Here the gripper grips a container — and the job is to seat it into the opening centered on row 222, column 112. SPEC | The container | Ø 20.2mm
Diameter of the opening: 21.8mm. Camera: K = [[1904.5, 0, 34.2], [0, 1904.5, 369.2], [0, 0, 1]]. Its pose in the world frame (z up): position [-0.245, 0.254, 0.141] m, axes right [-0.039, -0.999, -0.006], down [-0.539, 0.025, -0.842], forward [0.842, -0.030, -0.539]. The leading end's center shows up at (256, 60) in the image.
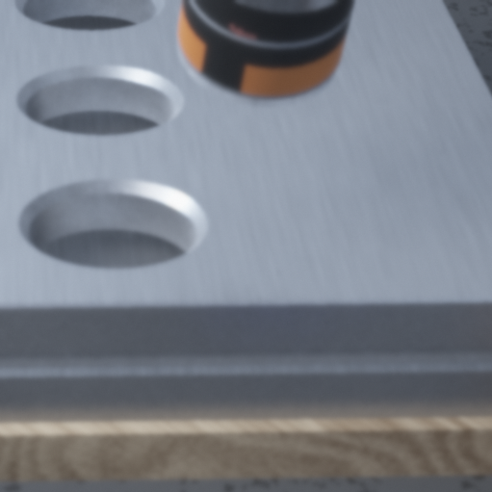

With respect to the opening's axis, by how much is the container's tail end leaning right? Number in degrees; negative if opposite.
5
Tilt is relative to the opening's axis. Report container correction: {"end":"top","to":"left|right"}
{"end":"top","to":"left"}
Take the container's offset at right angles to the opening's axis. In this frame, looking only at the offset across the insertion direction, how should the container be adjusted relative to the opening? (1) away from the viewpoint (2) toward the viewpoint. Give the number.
2
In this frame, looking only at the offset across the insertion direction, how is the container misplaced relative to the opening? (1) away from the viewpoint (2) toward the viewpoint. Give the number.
1
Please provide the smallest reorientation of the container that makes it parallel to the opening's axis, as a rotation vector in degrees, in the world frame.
[-2, 21, 0]
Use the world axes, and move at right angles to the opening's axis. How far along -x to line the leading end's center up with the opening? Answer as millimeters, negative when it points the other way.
0.8
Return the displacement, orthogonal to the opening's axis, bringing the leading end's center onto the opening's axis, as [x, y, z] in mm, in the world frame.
[-0.8, 17.5, 0.0]
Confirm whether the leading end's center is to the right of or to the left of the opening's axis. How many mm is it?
Right, 17.3 mm
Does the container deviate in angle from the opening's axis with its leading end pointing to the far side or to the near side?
Far side
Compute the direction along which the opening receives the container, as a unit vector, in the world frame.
[0.00, 0.00, -1.00]
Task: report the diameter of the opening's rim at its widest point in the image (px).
168 px
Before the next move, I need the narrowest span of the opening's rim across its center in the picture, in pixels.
79 px
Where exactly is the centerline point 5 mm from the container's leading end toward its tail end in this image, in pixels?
(262, 30)
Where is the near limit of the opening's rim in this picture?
(108, 263)
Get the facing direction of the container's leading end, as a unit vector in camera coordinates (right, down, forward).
[-0.05, 0.60, 0.80]
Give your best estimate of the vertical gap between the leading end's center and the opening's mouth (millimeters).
21.8 mm
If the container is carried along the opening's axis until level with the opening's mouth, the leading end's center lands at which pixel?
(246, 216)
